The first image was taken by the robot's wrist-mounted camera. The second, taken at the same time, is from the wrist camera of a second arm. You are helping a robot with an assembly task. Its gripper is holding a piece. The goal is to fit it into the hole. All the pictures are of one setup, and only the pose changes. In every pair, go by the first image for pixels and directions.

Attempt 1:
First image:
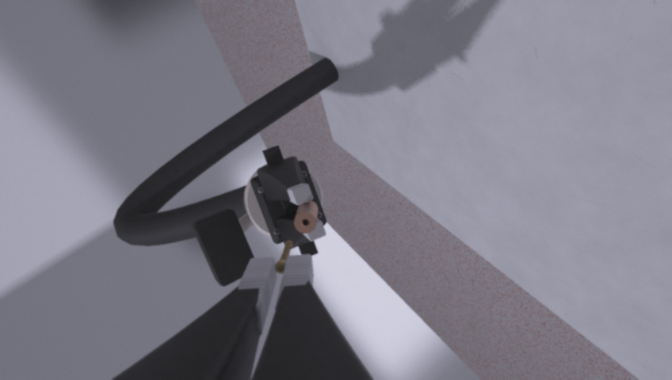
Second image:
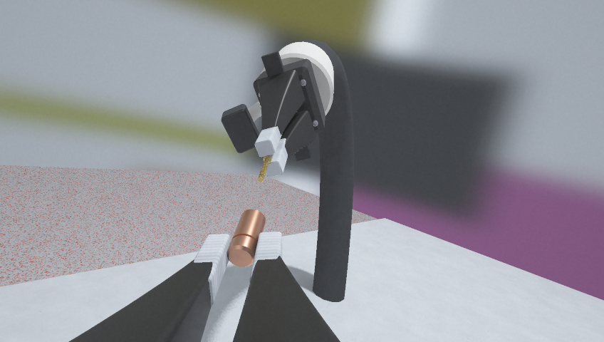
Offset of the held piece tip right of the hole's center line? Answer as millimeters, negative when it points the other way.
-5.1

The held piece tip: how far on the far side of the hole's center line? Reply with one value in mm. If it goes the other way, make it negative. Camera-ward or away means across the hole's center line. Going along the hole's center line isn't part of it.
1.8

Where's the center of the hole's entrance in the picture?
[305, 223]

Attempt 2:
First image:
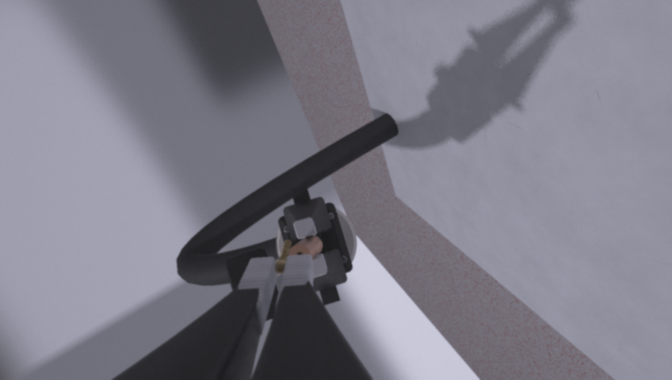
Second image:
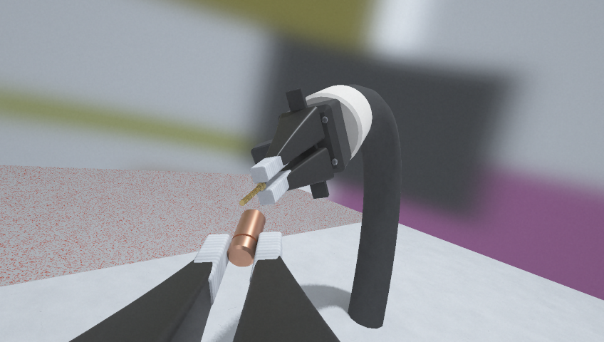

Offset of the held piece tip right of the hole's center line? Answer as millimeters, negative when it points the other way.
-0.3

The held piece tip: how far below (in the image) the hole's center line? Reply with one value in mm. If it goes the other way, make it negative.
-9.9

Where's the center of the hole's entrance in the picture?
[299, 256]
